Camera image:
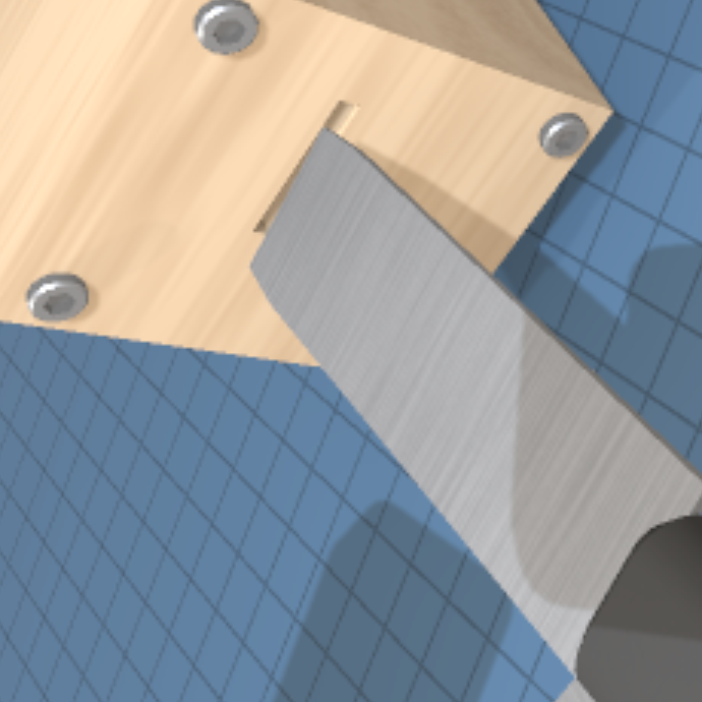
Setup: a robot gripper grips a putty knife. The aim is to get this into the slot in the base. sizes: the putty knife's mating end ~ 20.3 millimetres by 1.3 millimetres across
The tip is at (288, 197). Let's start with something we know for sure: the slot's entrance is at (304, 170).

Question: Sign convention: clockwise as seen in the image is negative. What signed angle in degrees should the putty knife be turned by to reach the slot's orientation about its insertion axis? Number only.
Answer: 3

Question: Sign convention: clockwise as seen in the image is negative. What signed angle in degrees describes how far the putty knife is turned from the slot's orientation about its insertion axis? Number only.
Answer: -3

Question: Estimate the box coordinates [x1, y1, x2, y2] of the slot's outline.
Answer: [254, 102, 356, 236]

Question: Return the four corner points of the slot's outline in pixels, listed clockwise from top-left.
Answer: (340, 102), (356, 107), (270, 236), (254, 232)

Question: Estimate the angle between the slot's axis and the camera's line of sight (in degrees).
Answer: 43°

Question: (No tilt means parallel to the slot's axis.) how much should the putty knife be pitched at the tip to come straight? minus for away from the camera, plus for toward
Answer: +10°

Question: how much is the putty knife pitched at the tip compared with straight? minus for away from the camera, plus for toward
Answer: -10°

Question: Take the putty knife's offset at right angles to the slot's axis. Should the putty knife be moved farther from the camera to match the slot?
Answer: Yes

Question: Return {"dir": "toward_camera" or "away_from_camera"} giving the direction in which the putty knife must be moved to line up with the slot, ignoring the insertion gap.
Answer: {"dir": "away_from_camera"}

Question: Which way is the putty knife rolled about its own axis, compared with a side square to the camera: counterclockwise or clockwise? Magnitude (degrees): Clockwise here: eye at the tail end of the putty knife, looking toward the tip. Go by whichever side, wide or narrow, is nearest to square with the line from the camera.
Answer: Counterclockwise, 26°

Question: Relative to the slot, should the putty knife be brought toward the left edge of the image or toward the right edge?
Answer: It should be brought toward the right edge.

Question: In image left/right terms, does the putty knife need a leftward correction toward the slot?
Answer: No

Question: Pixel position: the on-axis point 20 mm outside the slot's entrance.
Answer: (357, 280)

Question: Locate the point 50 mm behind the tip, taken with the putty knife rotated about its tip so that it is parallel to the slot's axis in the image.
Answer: (442, 530)
